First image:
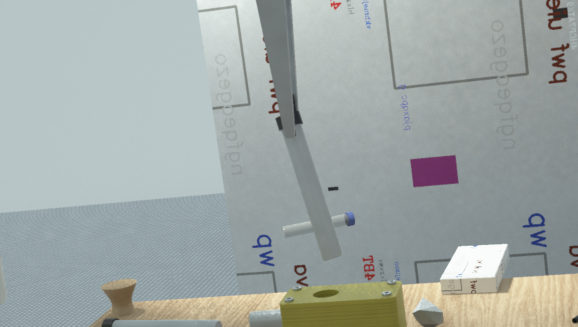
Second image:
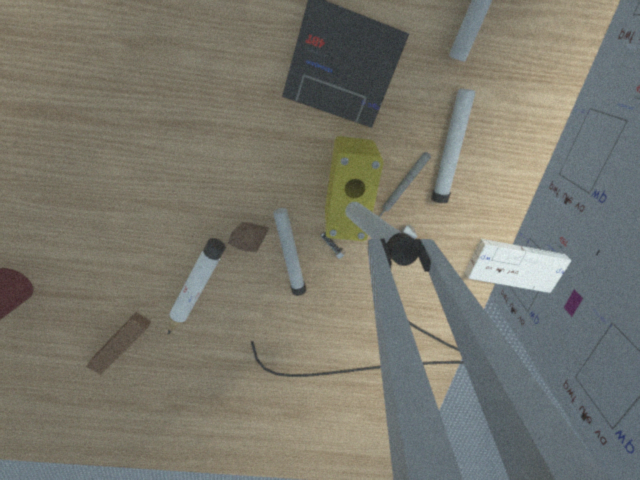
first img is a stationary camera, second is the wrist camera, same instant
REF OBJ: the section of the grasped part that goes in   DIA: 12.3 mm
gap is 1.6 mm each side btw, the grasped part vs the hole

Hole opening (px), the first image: (325, 293)
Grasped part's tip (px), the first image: (333, 258)
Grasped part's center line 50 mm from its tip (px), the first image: (306, 175)
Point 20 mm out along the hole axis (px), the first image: (321, 260)
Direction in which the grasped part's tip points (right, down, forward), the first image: [0.30, 0.95, -0.07]
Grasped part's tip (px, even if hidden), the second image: (353, 210)
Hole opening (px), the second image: (354, 188)
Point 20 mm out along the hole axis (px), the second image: (357, 199)
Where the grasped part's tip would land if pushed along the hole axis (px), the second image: (351, 198)
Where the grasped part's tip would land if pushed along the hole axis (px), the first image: (337, 293)
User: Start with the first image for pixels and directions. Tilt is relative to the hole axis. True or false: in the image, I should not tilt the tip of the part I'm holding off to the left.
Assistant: False
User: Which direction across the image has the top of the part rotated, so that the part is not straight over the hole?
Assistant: Left
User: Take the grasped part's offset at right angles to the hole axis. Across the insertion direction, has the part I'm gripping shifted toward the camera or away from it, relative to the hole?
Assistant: It has shifted toward the camera.
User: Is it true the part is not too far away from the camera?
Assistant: Yes
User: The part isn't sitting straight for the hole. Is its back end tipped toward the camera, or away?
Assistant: Away
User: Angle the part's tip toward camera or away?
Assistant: away
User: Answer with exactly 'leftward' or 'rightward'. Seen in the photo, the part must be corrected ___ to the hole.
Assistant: leftward
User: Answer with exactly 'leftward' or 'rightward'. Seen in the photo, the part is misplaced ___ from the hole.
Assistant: rightward
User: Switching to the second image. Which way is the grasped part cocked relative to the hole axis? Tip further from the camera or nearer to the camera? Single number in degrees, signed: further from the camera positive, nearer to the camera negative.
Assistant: 9
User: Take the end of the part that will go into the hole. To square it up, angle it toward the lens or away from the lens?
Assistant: Toward the lens
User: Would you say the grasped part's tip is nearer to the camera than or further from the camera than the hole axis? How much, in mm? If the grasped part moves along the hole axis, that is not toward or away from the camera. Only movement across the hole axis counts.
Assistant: Further, 7 mm
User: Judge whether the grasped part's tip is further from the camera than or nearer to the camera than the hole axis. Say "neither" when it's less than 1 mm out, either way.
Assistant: Further
